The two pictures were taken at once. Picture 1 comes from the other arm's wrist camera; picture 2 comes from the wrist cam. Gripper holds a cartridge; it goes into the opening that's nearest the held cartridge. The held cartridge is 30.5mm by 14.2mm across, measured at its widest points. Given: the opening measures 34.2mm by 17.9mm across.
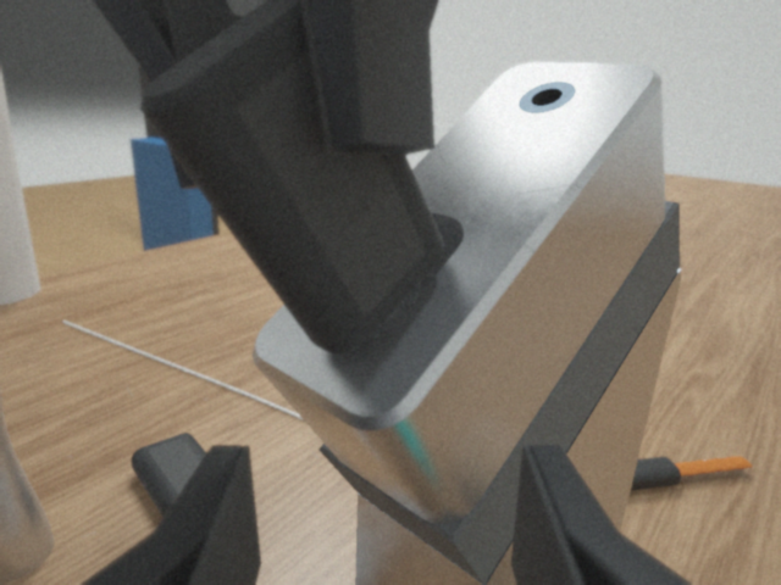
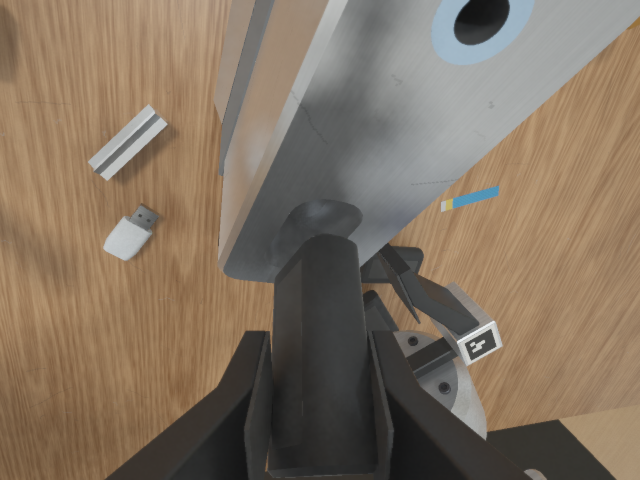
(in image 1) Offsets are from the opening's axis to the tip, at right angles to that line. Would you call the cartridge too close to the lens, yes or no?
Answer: Yes

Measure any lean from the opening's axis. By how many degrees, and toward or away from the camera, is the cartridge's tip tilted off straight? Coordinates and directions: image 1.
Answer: 3 degrees, toward the camera.

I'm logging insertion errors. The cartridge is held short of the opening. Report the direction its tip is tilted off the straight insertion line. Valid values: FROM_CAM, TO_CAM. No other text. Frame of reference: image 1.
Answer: TO_CAM

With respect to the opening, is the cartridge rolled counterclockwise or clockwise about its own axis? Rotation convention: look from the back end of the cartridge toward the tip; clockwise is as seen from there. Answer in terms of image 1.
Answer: Clockwise

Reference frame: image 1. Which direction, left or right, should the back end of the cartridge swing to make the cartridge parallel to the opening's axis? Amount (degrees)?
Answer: Right, 1 deg

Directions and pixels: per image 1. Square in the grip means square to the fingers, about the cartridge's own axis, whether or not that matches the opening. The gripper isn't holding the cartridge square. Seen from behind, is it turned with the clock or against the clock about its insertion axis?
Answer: It's turned with the clock.

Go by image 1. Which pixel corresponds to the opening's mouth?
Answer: [393, 272]

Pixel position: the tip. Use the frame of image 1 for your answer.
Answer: [380, 293]

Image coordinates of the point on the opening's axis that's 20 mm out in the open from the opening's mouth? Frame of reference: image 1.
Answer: [352, 192]

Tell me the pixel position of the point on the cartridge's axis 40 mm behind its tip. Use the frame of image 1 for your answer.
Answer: [268, 96]

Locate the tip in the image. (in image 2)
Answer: [313, 261]

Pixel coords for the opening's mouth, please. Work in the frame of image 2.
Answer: [310, 239]

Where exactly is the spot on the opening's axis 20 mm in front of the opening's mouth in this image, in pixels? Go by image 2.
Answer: [315, 315]

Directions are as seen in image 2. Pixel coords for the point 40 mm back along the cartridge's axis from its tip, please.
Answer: [317, 426]

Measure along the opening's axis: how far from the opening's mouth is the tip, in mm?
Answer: 2.4 mm

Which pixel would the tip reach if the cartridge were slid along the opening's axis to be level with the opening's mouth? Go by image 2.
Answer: [312, 253]

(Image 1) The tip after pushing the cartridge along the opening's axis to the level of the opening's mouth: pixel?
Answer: [384, 302]

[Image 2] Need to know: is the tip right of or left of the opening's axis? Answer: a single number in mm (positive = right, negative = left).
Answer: 0.4

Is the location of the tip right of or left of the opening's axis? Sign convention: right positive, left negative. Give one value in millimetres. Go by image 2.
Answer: 0.4

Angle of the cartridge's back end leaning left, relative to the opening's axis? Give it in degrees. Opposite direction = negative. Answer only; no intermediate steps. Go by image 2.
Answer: 3

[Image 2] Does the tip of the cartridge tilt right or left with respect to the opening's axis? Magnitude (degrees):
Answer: Right, 3 deg
